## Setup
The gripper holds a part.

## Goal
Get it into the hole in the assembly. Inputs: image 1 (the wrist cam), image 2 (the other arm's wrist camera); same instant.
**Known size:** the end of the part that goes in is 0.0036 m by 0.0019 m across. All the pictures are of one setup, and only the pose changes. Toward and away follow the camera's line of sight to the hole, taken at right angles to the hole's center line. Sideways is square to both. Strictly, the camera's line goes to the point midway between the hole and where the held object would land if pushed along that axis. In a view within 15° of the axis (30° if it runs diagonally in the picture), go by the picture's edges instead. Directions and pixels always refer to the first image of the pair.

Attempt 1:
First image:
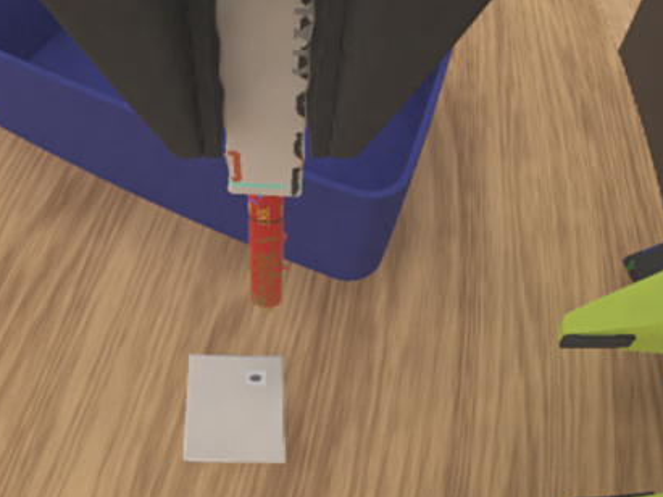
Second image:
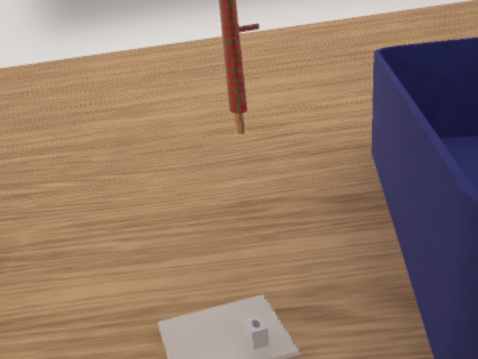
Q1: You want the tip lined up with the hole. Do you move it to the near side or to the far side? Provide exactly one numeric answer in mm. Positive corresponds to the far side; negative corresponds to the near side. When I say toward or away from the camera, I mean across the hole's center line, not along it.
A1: -0.1
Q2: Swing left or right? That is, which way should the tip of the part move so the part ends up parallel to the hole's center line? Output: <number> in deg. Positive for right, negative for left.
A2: 0
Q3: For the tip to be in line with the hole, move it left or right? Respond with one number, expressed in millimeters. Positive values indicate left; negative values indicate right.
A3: 3.2

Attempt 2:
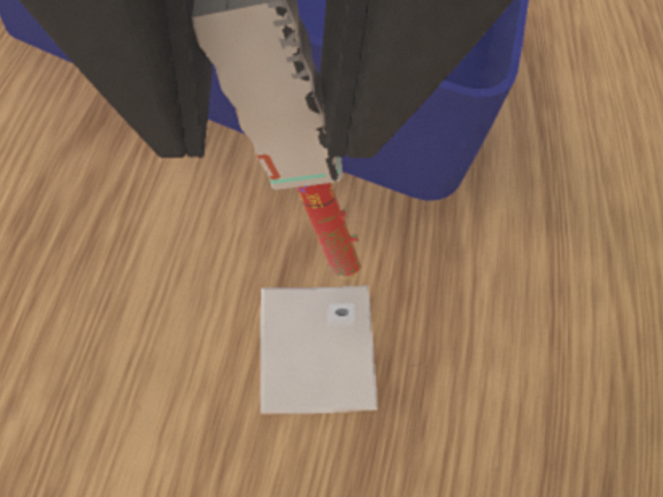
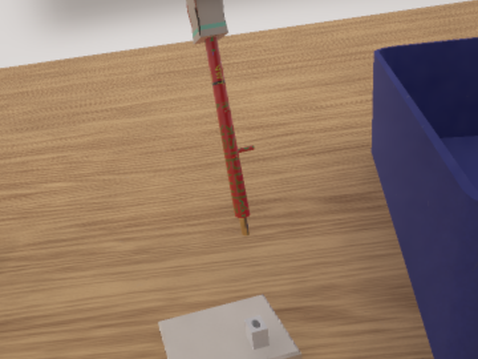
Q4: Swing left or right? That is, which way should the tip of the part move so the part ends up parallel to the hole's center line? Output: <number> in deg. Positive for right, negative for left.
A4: -13
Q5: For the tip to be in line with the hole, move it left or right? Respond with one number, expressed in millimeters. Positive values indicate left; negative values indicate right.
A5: -1.9

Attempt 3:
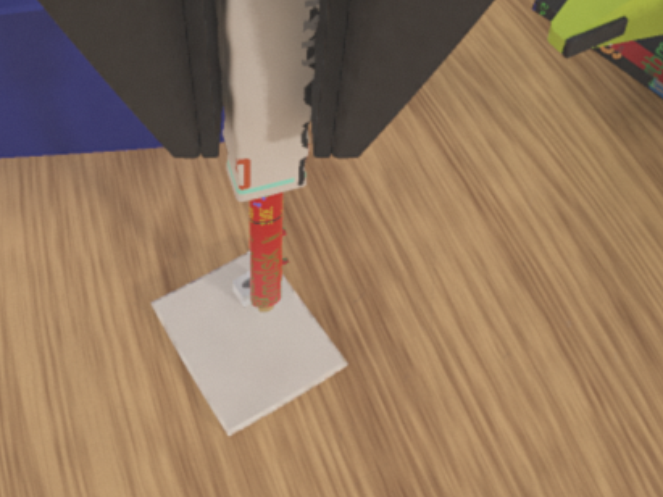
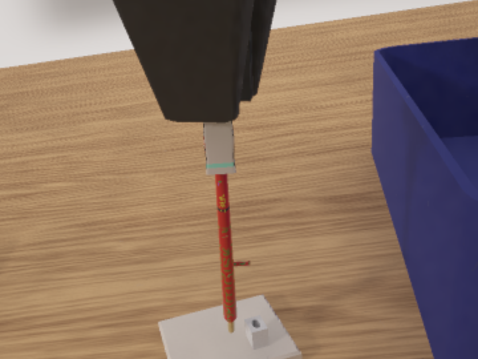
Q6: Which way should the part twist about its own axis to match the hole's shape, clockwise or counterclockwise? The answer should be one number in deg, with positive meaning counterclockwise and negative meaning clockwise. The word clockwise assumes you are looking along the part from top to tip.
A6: 15
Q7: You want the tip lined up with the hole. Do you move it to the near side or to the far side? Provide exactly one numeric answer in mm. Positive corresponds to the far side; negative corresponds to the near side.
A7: 6.5
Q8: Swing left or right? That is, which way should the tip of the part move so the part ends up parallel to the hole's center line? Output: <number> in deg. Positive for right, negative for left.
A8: 1
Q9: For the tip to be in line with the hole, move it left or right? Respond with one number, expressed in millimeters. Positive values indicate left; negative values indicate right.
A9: 3.2
